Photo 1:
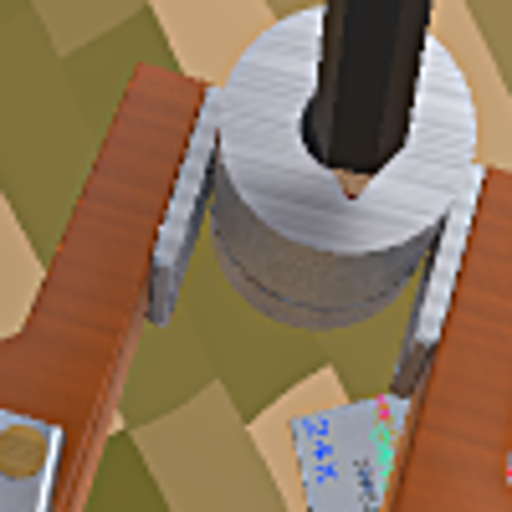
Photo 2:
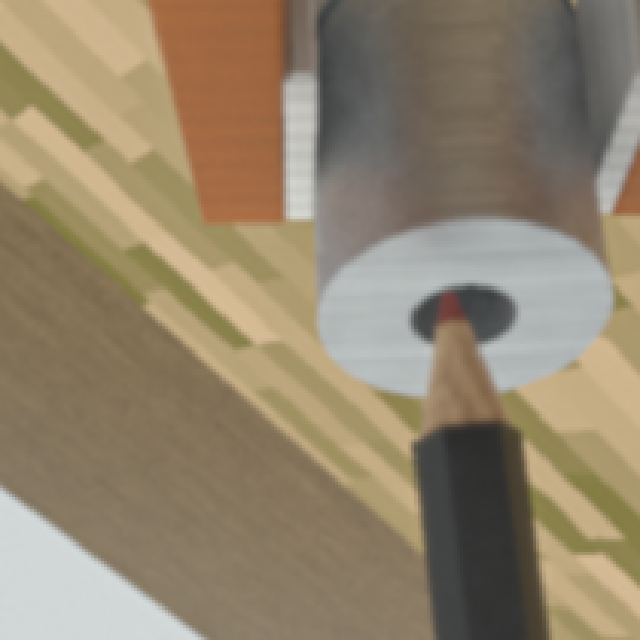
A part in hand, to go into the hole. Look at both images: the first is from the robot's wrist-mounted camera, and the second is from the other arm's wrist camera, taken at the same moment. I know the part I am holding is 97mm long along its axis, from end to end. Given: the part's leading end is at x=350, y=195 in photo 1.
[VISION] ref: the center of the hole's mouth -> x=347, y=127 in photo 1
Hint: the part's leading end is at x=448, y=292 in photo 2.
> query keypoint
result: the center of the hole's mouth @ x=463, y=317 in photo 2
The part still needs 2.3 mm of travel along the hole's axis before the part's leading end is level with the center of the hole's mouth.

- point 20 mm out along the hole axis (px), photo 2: x=484, y=563
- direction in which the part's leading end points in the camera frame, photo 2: [-0.10, -0.98, 0.20]
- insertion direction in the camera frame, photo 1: [-0.04, 0.20, 0.98]
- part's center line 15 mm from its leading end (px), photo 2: x=475, y=503
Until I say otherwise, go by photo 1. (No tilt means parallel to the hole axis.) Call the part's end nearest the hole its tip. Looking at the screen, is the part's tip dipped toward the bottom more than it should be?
Yes
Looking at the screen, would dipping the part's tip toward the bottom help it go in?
No
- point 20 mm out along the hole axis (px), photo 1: x=368, y=58
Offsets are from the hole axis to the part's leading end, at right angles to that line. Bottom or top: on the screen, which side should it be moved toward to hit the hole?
top
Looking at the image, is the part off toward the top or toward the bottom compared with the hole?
It's off toward the bottom of the image.
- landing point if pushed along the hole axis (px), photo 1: x=348, y=202
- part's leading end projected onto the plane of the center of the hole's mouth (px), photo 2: x=446, y=264
